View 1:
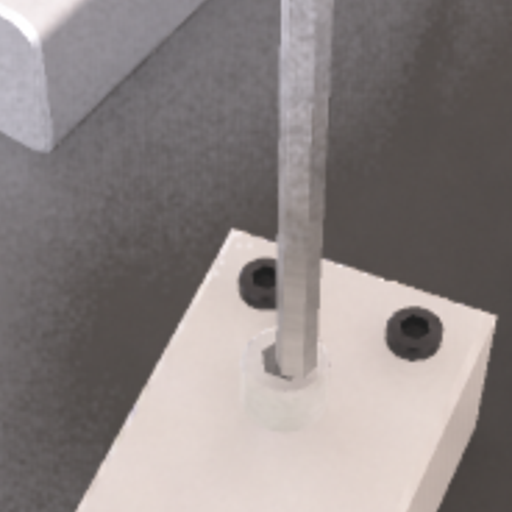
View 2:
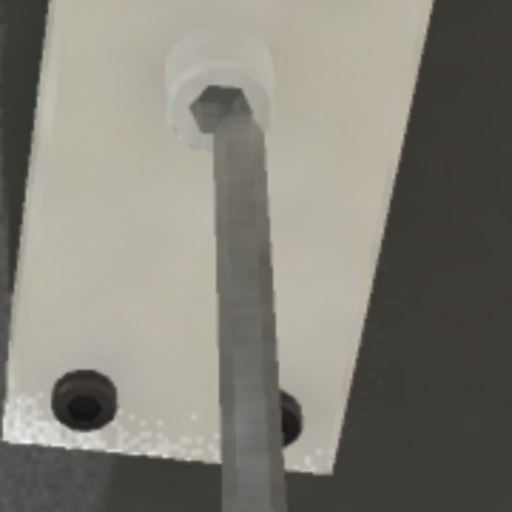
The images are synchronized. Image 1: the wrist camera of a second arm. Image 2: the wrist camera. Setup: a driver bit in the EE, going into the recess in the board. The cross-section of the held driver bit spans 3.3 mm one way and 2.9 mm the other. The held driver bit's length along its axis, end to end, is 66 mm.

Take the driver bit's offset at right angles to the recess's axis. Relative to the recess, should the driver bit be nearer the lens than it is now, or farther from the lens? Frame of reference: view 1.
Farther
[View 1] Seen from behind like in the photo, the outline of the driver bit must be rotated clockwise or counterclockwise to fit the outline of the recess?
clockwise
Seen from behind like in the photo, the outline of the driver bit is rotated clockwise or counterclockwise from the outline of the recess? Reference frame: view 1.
counterclockwise
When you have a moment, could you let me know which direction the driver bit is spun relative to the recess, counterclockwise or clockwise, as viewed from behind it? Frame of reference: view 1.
Counterclockwise
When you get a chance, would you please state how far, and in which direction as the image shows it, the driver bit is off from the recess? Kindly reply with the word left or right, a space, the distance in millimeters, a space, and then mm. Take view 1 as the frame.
right 0.8 mm
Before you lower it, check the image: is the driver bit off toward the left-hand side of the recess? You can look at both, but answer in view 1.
No
